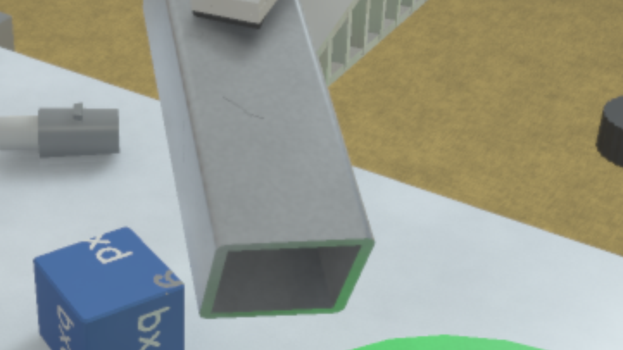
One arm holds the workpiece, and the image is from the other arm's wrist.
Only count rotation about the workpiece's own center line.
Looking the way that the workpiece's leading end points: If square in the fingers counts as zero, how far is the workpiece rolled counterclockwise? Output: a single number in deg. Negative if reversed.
+10
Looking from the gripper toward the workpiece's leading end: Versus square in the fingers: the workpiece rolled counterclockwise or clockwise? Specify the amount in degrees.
Counterclockwise, 10 degrees
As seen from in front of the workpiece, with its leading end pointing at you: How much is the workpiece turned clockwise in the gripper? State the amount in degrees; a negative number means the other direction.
+10
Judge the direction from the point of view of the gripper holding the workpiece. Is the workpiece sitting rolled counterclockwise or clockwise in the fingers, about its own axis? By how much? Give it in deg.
Counterclockwise, 10 degrees
